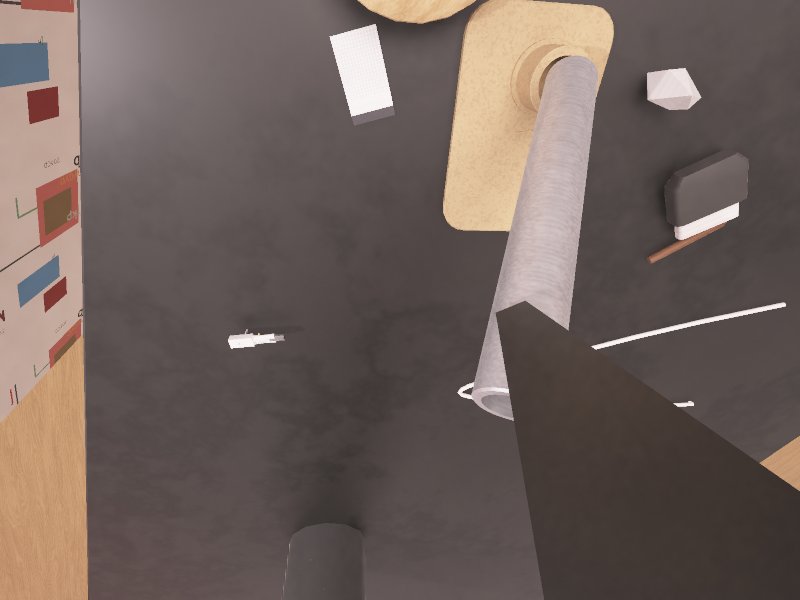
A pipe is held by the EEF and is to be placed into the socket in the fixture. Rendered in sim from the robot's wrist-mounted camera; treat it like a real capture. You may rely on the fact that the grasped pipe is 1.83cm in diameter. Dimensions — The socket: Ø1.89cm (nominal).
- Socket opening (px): (561, 83)
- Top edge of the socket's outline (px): (572, 55)
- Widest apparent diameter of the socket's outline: 58 px
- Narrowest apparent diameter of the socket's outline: 43 px
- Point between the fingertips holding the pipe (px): (525, 347)
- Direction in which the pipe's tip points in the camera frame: [0.31, -0.82, 0.48]
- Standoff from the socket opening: 0.009 m
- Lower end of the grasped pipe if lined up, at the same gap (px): (571, 85)
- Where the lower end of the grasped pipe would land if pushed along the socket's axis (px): (561, 79)
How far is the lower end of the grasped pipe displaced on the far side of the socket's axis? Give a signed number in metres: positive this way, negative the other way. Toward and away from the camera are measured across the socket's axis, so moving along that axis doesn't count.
-0.001
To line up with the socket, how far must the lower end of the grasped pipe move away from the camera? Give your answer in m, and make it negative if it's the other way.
+0.001
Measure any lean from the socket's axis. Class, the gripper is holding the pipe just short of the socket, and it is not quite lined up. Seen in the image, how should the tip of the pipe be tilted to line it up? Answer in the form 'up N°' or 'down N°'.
down 28.2°
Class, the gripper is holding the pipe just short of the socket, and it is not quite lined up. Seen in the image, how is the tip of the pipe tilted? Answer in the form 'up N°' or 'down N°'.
up 28.2°
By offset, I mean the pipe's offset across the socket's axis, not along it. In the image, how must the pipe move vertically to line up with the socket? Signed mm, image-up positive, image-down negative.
-1 mm
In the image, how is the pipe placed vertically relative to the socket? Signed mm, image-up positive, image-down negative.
+1 mm
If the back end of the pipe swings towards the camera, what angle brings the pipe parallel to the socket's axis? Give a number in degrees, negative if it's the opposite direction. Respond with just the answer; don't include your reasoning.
-19.1
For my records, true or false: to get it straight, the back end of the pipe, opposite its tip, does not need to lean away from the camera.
False
